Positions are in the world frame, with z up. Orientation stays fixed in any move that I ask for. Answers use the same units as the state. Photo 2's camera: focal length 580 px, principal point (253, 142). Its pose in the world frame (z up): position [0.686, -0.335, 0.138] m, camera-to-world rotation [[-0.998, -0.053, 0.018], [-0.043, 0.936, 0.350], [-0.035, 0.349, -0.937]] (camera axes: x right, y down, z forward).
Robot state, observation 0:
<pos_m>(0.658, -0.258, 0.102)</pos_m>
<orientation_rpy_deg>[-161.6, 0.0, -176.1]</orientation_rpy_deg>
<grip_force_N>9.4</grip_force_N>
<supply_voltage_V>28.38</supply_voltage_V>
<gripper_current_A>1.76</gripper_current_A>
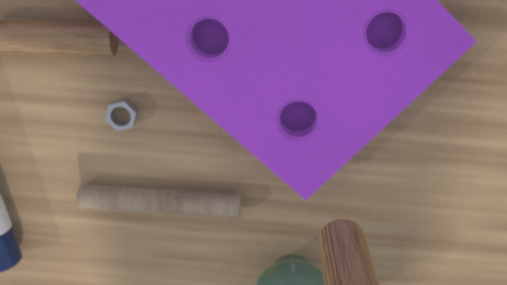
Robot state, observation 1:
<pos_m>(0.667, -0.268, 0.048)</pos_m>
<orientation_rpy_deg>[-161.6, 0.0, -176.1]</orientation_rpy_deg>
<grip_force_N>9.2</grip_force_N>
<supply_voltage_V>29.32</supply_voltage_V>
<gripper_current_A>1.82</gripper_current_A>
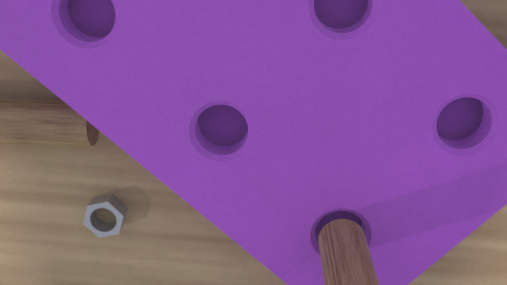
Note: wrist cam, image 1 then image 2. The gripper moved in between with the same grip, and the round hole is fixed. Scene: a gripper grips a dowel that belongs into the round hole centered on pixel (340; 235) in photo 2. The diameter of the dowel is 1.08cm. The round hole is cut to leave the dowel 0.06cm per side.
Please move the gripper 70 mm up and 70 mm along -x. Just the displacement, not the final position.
(-0.070, 0.000, 0.070)

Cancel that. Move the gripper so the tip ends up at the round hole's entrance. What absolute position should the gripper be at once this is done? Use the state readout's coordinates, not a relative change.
(0.667, -0.268, 0.046)

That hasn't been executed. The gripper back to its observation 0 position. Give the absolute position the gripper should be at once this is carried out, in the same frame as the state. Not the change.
(0.658, -0.258, 0.102)
